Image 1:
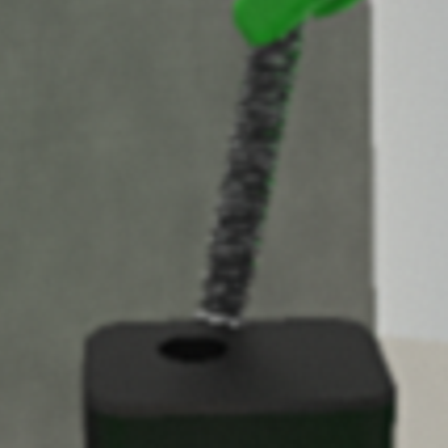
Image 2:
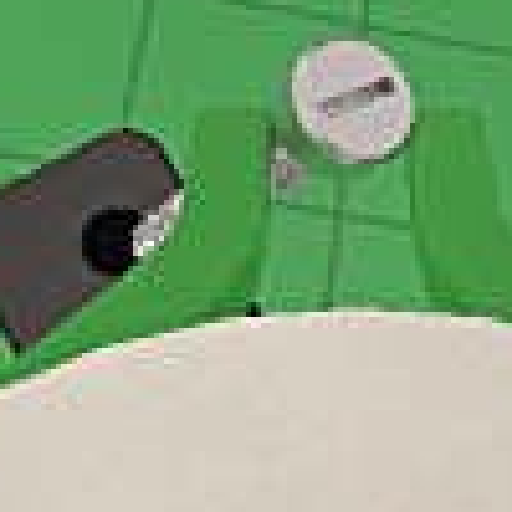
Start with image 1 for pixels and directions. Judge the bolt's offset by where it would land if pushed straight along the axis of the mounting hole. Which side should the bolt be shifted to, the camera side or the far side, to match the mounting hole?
The camera side, 3.5 mm.

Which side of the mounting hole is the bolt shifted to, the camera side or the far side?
The far side, 3.5 mm.

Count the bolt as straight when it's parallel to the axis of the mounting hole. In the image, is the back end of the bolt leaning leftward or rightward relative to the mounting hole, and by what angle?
Rightward, 11.5°

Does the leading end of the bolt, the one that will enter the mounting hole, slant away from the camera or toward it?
toward

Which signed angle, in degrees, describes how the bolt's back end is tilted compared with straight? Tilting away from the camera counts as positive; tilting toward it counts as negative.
+25.1°

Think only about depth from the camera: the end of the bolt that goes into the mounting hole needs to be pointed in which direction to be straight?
Away from the camera

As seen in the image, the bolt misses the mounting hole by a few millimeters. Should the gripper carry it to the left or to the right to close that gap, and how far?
To the left, 2.8 mm
